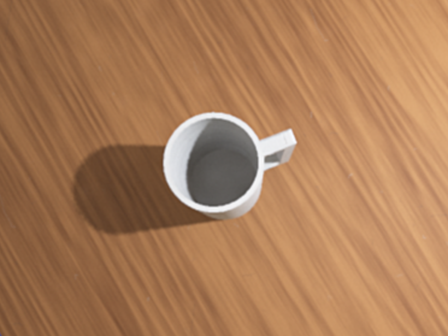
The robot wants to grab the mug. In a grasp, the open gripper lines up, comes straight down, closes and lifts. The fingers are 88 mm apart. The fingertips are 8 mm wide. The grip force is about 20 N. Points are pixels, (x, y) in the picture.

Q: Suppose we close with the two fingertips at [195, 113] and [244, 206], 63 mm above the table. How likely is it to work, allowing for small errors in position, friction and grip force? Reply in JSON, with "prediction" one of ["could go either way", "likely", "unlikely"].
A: {"prediction": "could go either way"}
